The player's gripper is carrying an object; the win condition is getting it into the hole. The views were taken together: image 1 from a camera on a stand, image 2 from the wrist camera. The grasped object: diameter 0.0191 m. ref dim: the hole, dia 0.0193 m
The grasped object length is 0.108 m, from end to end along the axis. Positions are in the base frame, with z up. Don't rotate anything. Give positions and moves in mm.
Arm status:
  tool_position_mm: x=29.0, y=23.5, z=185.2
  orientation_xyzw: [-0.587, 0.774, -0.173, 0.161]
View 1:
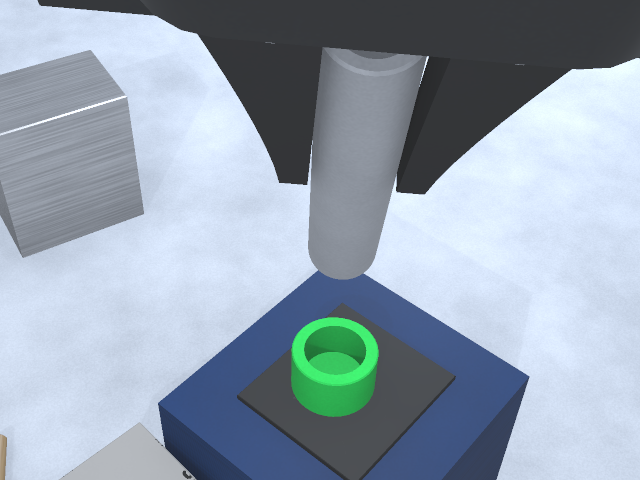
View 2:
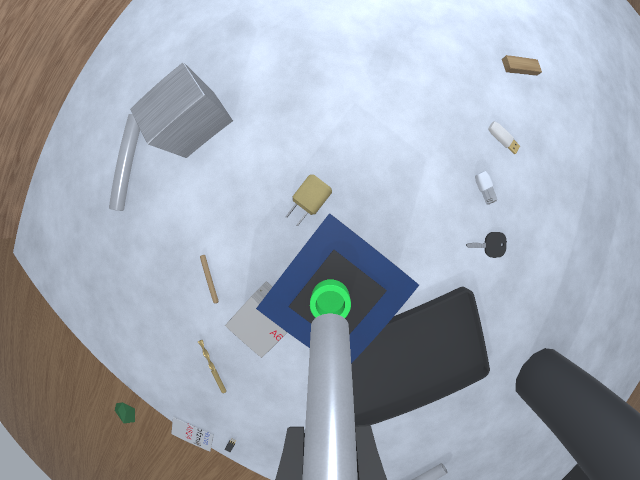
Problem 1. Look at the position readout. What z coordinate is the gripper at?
185.2 mm
